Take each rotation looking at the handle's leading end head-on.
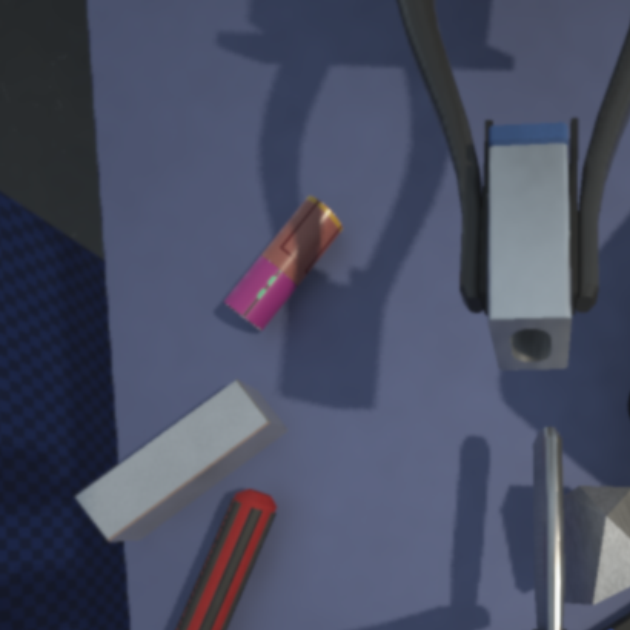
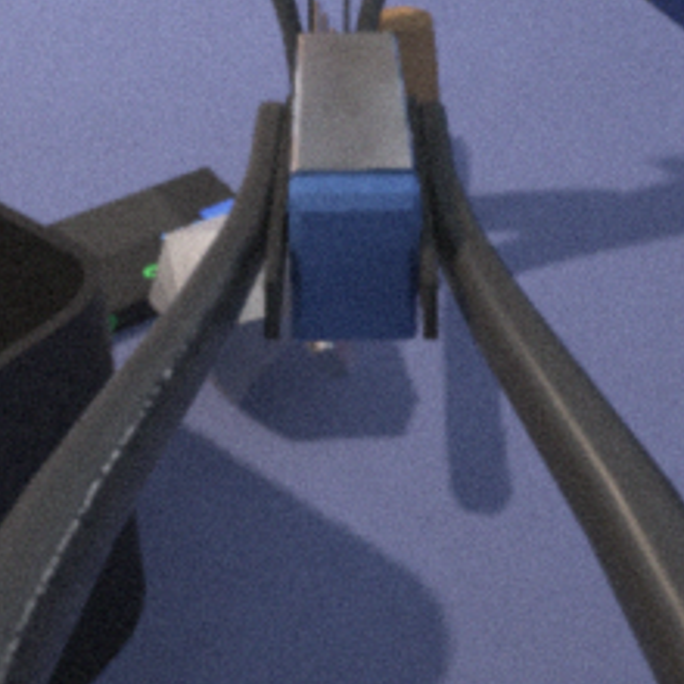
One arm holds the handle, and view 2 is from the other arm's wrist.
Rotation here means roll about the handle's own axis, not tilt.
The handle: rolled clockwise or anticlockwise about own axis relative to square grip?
Anticlockwise
